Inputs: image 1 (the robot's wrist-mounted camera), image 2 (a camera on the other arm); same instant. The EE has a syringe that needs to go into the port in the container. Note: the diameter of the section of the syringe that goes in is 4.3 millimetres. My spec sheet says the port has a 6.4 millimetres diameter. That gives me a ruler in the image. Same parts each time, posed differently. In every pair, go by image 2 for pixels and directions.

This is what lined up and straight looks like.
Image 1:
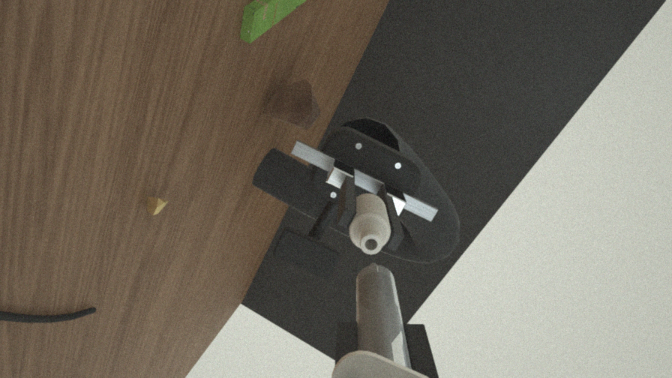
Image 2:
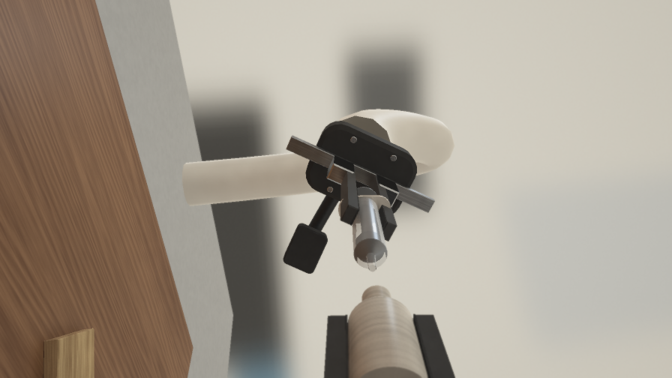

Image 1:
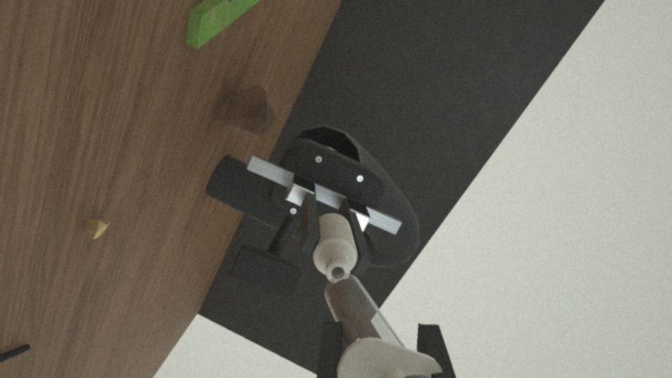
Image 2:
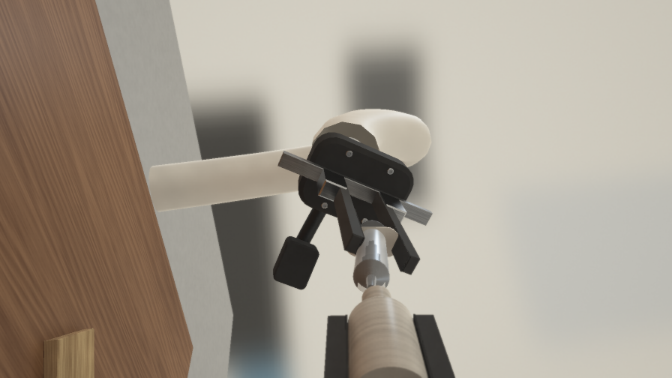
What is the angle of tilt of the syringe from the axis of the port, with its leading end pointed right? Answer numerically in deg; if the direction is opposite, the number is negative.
-2.7
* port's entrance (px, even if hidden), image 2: [376, 297]
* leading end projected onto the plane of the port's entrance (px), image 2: [372, 298]
